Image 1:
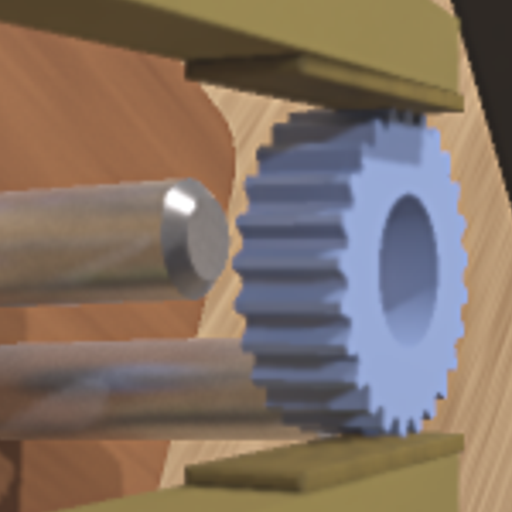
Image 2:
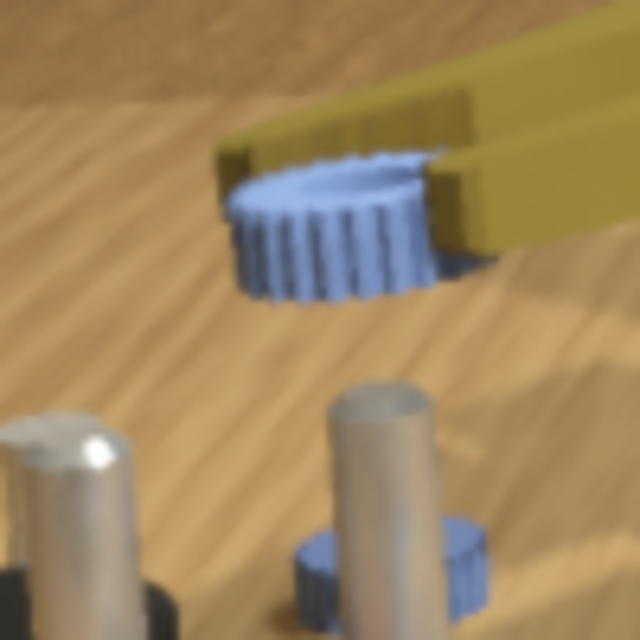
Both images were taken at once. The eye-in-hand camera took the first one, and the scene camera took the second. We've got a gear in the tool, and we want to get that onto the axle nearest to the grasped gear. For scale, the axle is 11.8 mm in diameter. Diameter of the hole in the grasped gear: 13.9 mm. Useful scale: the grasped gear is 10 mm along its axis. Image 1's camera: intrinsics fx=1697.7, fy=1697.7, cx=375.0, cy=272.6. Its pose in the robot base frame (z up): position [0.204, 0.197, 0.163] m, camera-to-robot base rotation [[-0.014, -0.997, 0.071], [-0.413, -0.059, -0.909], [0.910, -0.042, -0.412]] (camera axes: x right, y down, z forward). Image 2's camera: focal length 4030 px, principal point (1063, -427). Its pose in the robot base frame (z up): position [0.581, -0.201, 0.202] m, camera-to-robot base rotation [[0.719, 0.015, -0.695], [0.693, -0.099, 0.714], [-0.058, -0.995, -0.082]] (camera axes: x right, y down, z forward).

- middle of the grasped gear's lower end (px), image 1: (309, 270)
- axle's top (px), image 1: (208, 238)
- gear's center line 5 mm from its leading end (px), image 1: (359, 270)
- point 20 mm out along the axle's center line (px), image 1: (398, 227)
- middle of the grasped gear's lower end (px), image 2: (370, 269)
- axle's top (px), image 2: (378, 390)
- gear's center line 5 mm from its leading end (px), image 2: (366, 225)
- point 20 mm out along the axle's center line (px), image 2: (365, 211)
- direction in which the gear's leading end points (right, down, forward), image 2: [0.09, 0.99, 0.06]
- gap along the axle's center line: 12 mm
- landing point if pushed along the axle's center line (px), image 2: (378, 378)
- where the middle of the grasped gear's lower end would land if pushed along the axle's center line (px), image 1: (193, 276)
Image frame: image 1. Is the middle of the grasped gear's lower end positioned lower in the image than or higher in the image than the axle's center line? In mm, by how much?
lower, 4 mm
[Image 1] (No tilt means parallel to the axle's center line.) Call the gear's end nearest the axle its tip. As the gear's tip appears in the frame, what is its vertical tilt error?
Tip tilted up
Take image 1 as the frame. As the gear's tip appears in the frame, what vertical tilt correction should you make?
Tip tilted down
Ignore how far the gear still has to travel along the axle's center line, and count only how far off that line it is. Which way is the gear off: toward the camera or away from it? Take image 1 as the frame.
Toward the camera, 3 mm.
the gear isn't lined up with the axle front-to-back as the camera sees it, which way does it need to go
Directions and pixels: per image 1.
back, away from the camera
